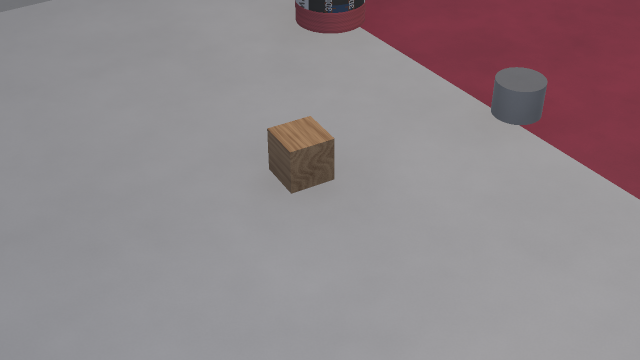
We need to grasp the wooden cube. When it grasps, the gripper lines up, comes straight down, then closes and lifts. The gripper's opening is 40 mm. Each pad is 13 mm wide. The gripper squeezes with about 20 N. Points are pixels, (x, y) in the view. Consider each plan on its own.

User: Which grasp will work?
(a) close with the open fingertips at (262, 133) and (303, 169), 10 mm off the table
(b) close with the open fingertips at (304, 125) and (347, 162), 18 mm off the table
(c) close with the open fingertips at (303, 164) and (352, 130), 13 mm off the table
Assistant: (b)

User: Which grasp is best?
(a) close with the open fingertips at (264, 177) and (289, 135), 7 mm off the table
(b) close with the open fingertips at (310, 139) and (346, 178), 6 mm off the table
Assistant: (b)

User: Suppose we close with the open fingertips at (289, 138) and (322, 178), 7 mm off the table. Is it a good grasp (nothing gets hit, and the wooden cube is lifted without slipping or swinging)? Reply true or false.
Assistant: true

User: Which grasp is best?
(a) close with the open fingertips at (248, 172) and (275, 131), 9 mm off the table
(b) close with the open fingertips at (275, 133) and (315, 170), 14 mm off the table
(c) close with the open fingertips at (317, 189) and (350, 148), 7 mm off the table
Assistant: (b)

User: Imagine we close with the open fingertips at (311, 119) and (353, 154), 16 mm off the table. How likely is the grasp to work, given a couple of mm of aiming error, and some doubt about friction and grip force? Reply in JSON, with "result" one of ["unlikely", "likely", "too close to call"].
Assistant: {"result": "unlikely"}
